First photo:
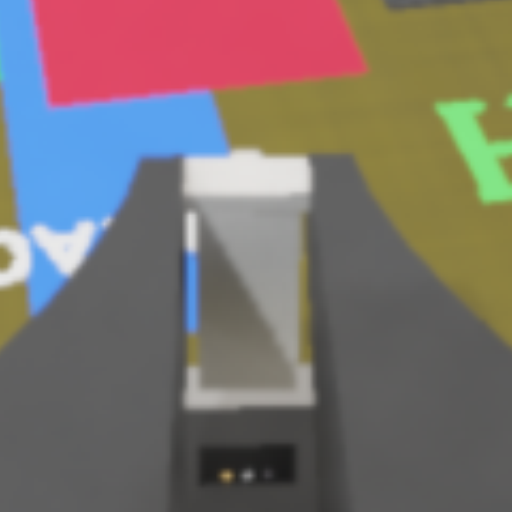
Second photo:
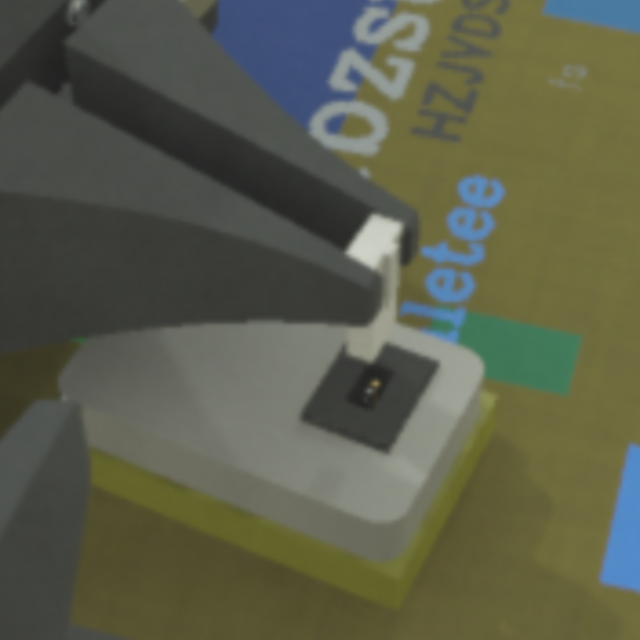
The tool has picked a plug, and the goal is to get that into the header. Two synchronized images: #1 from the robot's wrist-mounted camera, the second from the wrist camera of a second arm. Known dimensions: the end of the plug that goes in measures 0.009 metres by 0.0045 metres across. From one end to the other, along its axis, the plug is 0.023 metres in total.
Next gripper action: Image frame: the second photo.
It's lined up and straight, so slide it straight in.
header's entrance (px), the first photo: (247, 464)
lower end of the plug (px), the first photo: (247, 375)
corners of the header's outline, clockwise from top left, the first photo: (198, 445), (296, 444), (298, 484), (197, 485)
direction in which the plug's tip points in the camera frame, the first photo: [0.01, 0.81, 0.59]
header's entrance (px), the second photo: (370, 385)
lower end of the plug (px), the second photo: (371, 340)
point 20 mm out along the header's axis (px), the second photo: (371, 307)
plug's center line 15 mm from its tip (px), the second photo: (372, 278)
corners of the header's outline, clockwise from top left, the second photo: (368, 361), (395, 371), (371, 411), (344, 400)
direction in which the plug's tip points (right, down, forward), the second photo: [-0.06, 0.63, 0.77]
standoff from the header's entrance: 12.0 mm
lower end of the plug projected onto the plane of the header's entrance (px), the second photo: (370, 385)
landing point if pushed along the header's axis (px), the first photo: (247, 464)

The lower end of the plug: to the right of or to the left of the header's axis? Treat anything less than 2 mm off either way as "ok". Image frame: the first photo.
ok
